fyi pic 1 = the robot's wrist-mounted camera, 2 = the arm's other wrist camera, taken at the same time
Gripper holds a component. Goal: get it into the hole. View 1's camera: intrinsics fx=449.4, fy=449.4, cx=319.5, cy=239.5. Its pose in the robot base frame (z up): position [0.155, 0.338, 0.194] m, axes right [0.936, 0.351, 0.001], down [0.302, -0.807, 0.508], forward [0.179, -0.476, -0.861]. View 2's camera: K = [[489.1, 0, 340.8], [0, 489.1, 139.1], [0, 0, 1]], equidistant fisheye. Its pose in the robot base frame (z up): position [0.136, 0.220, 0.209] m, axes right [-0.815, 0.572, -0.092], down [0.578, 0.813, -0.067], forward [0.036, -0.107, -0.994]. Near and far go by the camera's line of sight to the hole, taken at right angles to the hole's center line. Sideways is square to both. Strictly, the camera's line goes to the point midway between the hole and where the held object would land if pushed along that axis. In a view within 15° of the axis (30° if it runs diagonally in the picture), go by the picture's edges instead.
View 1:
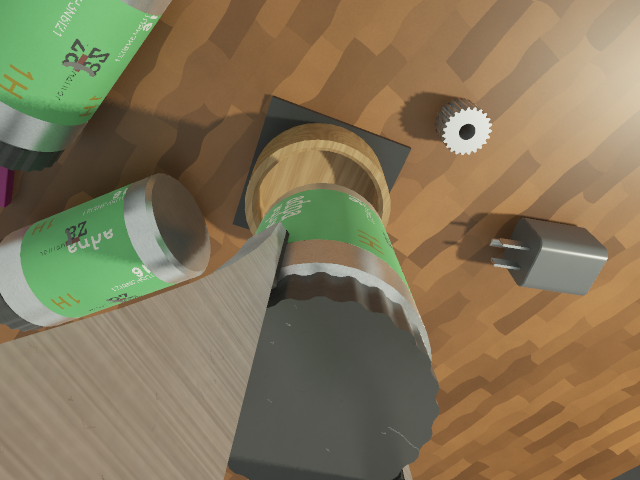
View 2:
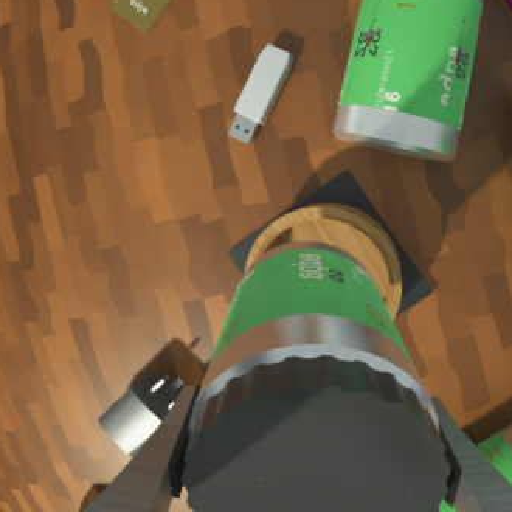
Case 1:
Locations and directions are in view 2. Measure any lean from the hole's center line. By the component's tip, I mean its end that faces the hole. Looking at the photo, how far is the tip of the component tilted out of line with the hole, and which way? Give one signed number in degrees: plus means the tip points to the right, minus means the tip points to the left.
-12°
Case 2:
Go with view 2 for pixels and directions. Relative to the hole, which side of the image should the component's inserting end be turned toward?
Right
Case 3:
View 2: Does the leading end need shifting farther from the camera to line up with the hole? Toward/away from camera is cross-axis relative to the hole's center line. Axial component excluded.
No
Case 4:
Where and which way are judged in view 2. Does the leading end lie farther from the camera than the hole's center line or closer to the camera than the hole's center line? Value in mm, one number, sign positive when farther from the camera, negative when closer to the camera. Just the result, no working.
2
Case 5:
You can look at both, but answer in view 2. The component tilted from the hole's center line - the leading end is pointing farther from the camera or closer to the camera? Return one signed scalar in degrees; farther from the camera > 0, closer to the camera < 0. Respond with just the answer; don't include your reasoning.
0
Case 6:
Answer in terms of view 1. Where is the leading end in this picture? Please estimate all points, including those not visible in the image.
[321, 245]
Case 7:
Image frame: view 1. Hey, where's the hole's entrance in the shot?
[317, 210]
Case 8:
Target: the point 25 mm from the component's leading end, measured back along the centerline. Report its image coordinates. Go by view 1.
[320, 267]
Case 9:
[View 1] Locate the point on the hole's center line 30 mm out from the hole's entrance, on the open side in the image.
[317, 242]
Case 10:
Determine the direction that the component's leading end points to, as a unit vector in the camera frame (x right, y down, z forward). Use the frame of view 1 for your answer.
[0.01, -0.33, 0.95]
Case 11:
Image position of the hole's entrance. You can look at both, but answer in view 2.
[321, 286]
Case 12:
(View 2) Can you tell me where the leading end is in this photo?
[307, 308]
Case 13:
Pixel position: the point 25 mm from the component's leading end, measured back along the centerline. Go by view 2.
[308, 335]
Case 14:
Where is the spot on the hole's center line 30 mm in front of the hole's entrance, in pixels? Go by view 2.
[311, 303]
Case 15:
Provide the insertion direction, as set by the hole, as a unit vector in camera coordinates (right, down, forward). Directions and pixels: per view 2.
[0.09, 0.07, 0.99]
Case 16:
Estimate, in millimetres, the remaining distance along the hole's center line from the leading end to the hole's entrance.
32 mm
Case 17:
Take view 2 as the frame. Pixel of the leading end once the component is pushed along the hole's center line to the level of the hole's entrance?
[318, 289]
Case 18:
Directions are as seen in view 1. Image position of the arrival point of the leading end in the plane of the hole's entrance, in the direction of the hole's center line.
[321, 210]
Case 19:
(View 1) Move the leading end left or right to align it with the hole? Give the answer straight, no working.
Left
